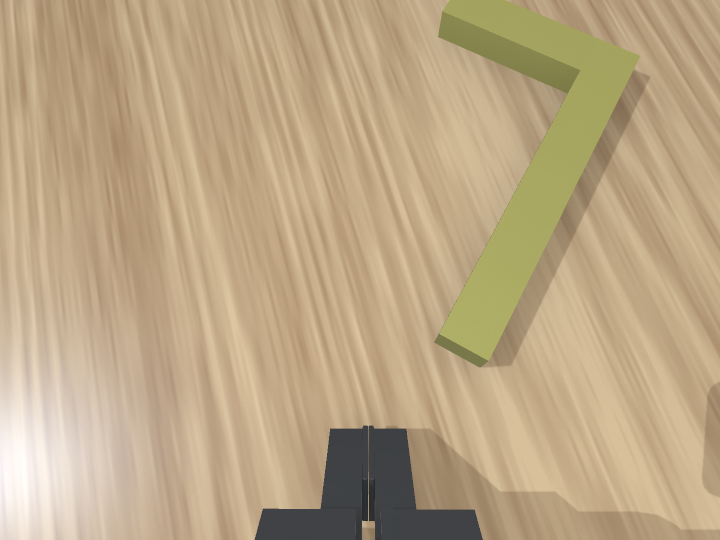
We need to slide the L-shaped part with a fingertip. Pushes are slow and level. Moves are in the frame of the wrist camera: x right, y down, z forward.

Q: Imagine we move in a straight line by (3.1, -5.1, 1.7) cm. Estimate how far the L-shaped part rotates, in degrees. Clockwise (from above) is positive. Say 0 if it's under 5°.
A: 0

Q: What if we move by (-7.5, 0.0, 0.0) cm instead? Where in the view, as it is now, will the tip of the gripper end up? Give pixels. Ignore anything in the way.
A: (76, 444)

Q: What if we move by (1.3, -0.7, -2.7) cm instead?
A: (434, 451)

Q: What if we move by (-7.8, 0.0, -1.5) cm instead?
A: (27, 465)
